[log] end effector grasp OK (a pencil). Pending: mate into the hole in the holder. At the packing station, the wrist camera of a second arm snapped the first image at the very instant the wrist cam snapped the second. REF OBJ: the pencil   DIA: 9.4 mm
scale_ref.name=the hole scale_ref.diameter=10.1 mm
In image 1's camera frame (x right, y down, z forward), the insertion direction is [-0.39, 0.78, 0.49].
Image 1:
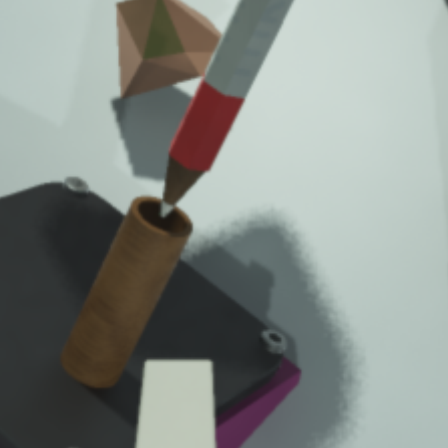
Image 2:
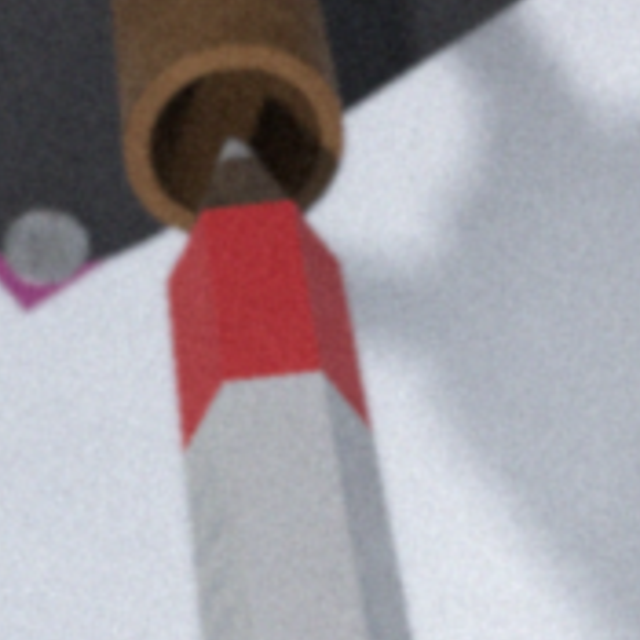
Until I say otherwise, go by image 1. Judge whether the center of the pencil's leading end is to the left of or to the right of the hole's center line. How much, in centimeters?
0.01 cm left
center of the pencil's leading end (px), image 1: x=162, y=215
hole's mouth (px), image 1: x=162, y=216
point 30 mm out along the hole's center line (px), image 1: x=226, y=83
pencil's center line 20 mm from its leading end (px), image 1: x=204, y=128
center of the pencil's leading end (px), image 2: x=234, y=147
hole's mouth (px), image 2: x=235, y=146
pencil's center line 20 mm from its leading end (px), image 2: x=262, y=338
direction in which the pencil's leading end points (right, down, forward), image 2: [-0.01, -0.65, 0.76]
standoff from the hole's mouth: 0.02 cm
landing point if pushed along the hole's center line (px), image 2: x=234, y=145
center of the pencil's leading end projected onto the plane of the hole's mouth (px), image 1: x=162, y=216
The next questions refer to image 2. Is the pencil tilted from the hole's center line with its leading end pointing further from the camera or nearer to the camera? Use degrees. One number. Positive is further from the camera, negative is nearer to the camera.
0
